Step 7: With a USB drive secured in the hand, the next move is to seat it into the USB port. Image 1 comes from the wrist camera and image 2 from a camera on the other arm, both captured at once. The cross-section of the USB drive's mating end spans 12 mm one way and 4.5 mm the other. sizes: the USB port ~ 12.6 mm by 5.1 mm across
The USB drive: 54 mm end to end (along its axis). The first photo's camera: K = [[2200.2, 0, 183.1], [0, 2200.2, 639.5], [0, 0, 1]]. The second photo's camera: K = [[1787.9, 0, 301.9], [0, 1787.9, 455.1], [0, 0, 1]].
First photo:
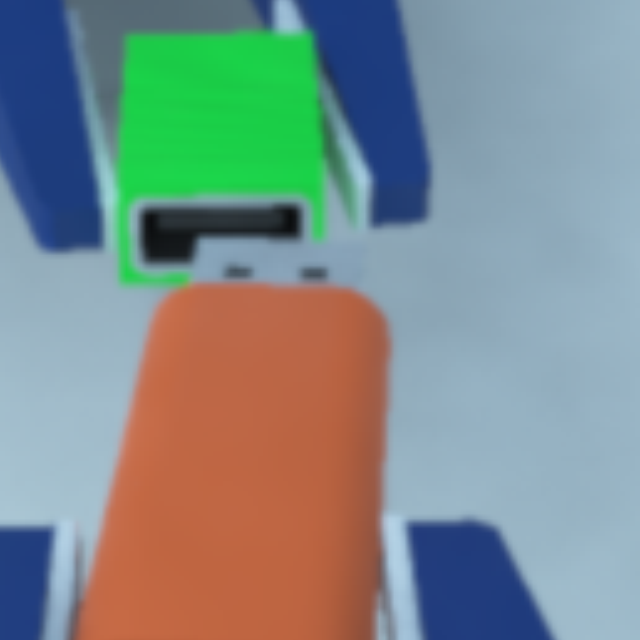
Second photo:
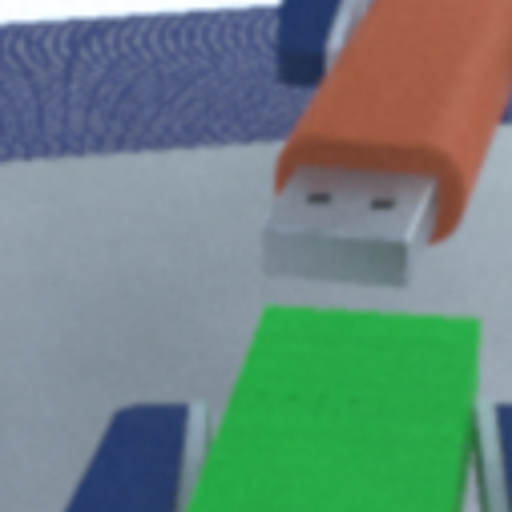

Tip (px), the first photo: [281, 266]
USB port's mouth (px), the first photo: [221, 235]
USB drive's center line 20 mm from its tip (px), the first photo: [261, 403]
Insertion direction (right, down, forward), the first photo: [0.01, -0.61, 0.79]
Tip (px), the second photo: [334, 258]
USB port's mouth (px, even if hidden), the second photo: [372, 361]
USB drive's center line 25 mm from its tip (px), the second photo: [397, 131]
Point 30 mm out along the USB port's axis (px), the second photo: [414, 198]
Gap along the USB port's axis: 10.8 mm
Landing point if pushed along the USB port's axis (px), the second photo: [314, 322]
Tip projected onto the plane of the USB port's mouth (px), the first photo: [277, 198]
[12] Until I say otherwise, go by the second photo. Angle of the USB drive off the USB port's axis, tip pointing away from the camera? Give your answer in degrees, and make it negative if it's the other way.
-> 3
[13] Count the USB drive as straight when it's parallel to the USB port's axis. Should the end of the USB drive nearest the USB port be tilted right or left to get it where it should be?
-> right
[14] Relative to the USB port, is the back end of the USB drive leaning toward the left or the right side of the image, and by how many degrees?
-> Toward the right side, 4 degrees
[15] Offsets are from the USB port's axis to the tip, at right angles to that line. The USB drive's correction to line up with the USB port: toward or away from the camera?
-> Away
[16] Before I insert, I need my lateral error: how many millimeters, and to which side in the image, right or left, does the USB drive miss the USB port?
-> 5.0 mm, left
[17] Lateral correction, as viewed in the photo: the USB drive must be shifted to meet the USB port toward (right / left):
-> Right
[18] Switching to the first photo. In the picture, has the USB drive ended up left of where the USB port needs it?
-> No
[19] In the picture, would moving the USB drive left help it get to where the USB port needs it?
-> Yes
